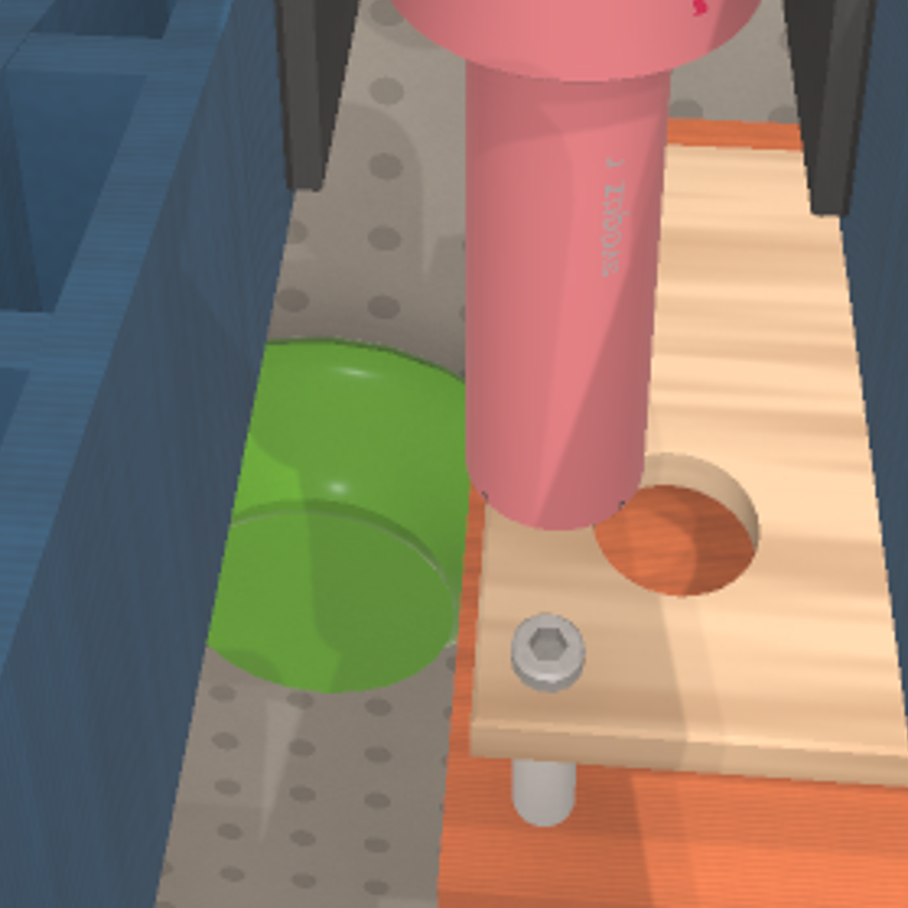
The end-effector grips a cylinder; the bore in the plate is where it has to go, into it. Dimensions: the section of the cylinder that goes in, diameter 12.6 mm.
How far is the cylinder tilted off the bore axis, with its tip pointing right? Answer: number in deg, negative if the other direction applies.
-0.1

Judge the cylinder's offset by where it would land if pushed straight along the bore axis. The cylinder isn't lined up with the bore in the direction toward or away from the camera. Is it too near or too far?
Too near

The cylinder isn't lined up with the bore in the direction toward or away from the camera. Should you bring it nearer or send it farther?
Farther
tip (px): (554, 453)
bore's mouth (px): (675, 521)
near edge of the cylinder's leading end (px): (547, 530)
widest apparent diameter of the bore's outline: 169 px
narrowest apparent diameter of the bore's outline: 140 px
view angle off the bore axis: 38.4°
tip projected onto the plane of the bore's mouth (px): (548, 646)
